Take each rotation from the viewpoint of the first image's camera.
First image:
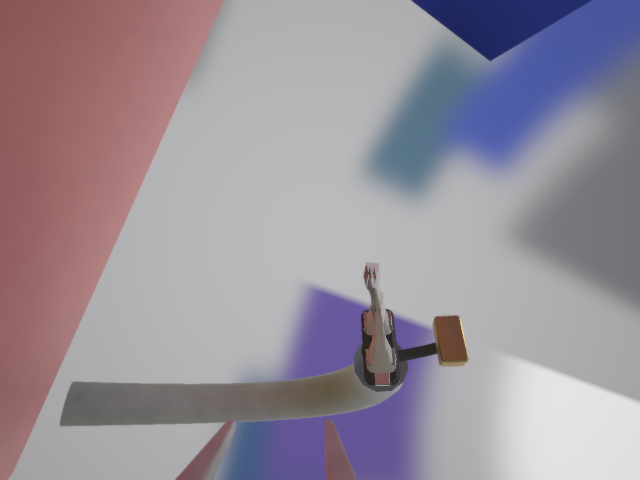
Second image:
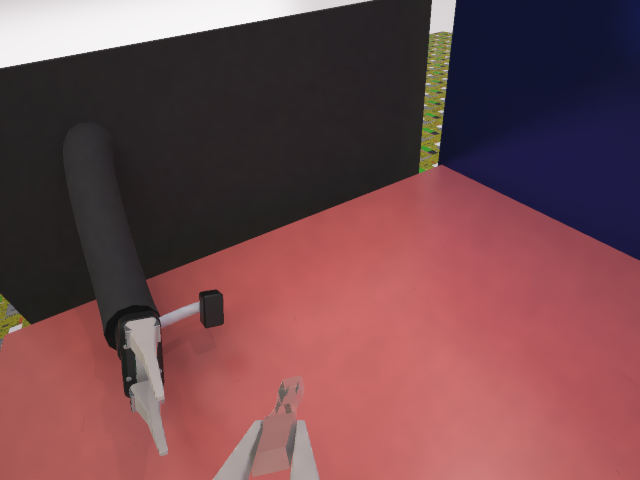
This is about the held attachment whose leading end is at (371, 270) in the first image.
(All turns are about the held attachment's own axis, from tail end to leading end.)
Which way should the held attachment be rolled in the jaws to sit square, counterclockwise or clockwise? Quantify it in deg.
13° counterclockwise
